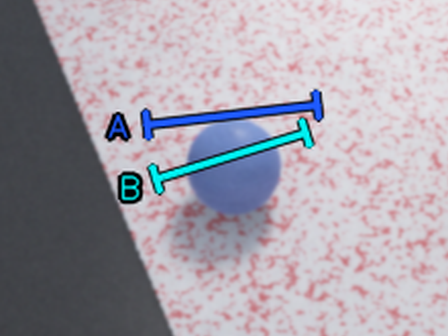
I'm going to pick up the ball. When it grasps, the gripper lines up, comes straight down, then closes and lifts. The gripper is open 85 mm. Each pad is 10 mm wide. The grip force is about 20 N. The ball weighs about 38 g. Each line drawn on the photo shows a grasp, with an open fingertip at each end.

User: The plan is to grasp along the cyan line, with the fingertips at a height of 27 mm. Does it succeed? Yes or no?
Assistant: Yes
